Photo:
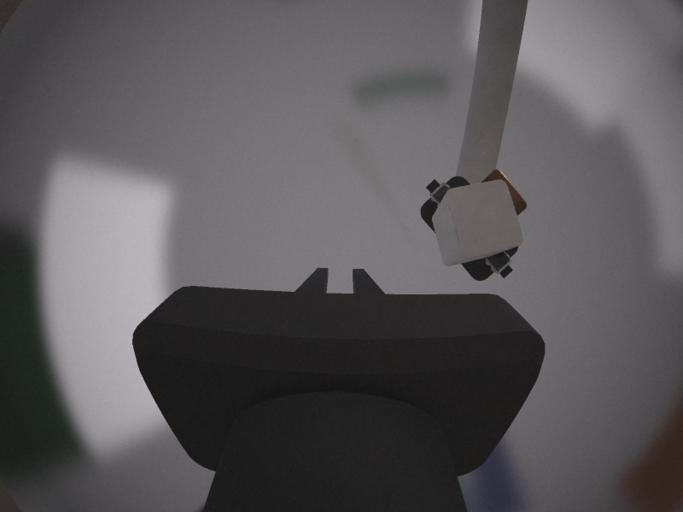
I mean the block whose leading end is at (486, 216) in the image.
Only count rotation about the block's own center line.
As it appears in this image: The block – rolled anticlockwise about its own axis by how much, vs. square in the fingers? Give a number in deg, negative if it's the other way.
-28

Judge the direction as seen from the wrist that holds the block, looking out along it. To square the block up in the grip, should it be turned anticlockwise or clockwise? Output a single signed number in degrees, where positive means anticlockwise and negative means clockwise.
-28

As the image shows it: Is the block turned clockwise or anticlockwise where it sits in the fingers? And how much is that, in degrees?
28° clockwise
